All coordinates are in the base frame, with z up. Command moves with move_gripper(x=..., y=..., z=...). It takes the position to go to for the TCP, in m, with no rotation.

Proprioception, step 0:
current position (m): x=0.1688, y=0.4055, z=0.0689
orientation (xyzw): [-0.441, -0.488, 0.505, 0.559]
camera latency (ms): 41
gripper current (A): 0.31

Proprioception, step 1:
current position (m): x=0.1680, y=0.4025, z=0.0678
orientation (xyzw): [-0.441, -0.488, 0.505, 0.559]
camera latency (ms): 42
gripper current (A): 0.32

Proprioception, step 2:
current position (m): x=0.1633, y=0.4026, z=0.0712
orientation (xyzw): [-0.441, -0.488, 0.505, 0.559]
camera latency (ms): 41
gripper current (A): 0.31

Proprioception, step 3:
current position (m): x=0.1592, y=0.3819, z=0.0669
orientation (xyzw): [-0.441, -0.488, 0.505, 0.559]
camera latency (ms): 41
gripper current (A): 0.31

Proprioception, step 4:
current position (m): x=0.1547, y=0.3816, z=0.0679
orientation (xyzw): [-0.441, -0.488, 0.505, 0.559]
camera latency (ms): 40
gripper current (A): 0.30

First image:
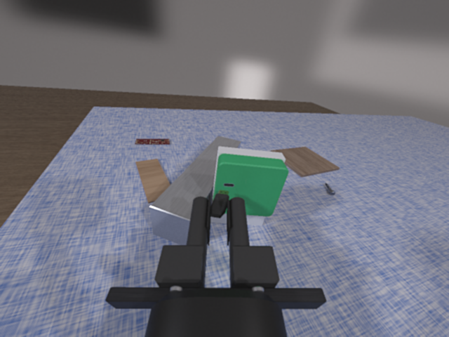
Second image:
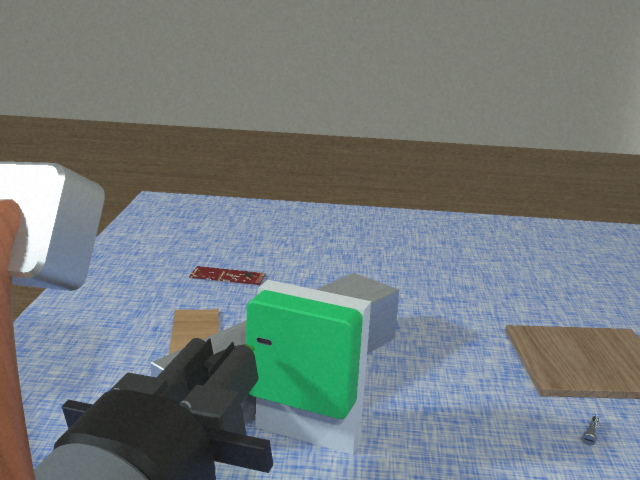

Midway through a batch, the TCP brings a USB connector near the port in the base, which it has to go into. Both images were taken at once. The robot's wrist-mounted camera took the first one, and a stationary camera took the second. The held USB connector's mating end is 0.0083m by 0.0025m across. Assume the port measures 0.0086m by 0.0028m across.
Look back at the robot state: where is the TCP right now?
x=0.1547, y=0.3816, z=0.0679
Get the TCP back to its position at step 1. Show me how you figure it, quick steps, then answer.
Now at x=0.1547, y=0.3816, z=0.0679
Move by x=0.0133, y=0.0209, z=-0.0001
x: 0.1547 + 0.0133 = 0.1680
y: 0.3816 + 0.0209 = 0.4025
z: 0.0679 - 0.0001 = 0.0678
Final answer: move_gripper(x=0.1680, y=0.4025, z=0.0678)
